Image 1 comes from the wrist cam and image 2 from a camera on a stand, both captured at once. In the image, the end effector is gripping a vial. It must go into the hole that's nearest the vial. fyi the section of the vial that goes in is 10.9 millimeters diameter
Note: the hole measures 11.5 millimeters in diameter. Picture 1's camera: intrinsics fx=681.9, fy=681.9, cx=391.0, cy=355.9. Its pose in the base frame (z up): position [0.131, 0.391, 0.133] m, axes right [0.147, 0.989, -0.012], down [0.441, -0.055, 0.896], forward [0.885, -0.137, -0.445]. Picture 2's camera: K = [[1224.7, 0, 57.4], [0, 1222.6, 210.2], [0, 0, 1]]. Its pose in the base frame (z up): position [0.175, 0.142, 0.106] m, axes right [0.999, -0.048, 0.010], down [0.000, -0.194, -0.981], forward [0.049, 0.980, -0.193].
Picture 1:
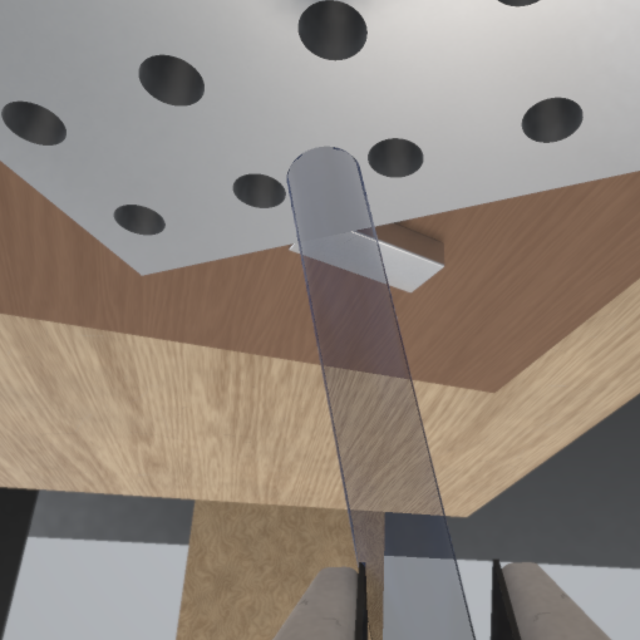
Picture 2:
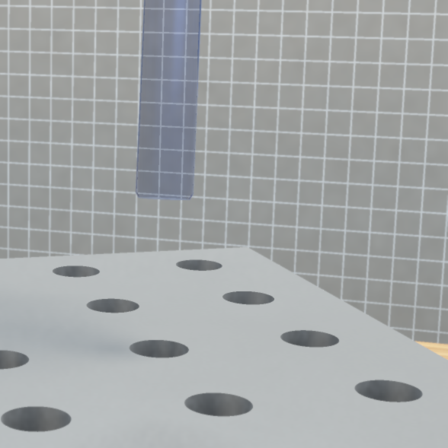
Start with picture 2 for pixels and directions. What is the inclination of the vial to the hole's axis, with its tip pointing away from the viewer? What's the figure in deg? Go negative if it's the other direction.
-13

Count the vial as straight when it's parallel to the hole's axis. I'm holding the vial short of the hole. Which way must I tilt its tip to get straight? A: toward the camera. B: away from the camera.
B

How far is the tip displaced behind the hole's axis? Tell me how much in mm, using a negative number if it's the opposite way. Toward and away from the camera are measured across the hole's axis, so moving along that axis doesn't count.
0.0

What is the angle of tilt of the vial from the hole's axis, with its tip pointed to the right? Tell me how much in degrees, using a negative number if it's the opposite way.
-1

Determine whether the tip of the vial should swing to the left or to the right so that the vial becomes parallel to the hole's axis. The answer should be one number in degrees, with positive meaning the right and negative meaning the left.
1
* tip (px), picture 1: (322, 170)
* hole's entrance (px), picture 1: (332, 31)
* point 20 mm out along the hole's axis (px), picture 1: (326, 121)
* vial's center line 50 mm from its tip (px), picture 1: (393, 500)
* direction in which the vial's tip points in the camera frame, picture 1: [-0.21, -0.88, 0.42]
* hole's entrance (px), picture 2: (158, 348)
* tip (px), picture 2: (164, 198)
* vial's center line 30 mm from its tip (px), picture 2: (170, 41)
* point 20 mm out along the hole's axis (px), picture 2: (161, 248)
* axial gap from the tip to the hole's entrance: 29.6 mm
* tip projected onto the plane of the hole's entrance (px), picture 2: (160, 348)
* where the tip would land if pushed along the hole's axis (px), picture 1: (332, 32)

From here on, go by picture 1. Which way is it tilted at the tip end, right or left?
left

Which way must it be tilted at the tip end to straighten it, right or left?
right
